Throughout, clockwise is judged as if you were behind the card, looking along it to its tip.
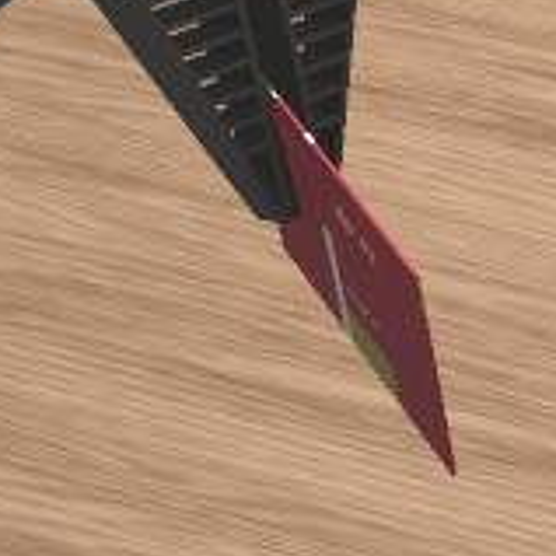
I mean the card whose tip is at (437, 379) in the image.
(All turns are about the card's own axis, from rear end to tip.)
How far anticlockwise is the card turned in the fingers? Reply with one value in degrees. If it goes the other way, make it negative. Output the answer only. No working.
-8
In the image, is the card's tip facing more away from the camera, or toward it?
toward
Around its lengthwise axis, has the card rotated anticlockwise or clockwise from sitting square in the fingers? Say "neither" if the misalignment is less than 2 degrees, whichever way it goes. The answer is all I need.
clockwise
